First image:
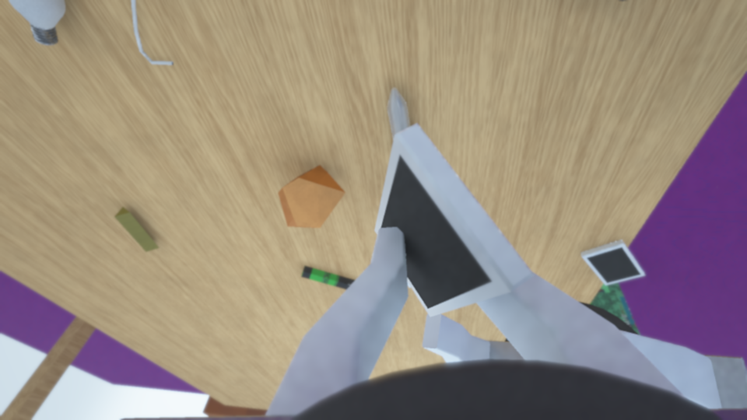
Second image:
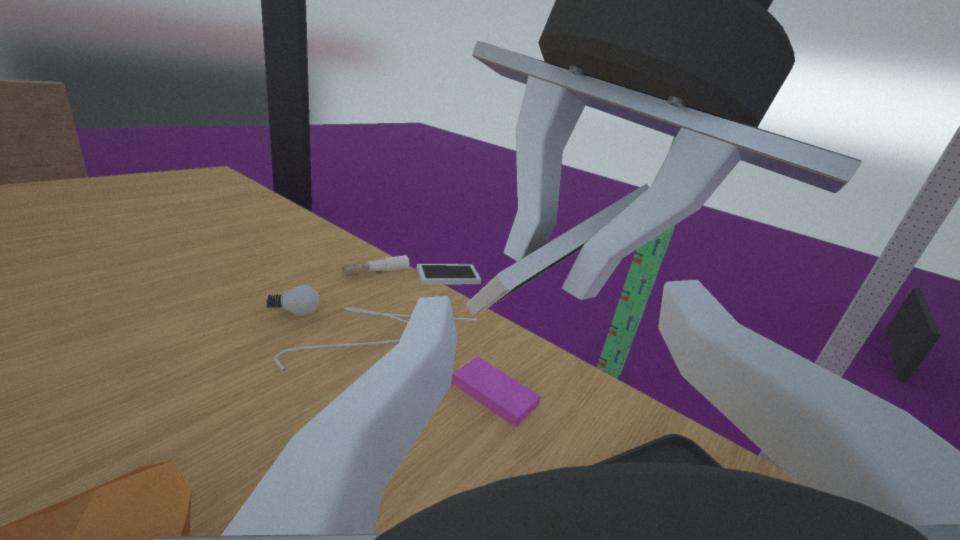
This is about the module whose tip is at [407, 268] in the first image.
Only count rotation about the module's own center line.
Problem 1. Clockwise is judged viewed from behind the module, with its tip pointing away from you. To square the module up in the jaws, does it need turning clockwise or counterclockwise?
Clockwise
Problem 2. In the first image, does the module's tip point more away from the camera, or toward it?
Away
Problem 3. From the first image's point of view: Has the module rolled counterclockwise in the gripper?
Yes
